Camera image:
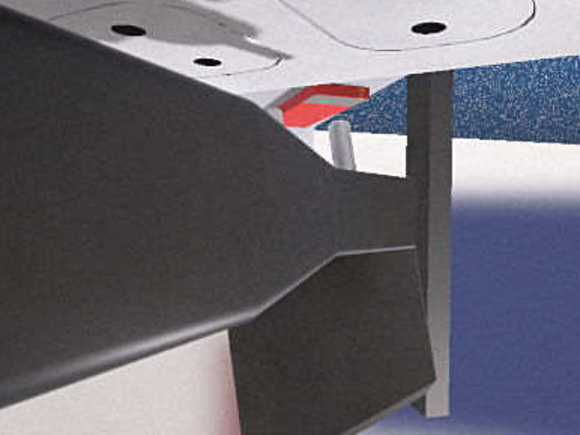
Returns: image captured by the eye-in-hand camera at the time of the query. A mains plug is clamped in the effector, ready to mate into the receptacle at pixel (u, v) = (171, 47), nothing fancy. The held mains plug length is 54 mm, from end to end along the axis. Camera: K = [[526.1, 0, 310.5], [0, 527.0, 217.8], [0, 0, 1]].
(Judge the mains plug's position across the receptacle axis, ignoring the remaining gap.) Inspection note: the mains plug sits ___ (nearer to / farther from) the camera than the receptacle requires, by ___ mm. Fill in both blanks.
Farther from, 3 mm

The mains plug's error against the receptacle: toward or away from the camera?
Away

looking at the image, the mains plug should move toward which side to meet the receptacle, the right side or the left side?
the left side

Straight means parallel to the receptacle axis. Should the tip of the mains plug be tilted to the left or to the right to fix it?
The tip should be tilted to the right.

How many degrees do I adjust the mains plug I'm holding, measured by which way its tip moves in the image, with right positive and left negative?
8°

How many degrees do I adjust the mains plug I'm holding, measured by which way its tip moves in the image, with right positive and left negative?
8°

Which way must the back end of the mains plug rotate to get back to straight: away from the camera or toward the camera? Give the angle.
Away from the camera, 7°

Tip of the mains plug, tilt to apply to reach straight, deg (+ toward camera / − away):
7°

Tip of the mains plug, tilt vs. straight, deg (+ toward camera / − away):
-7°
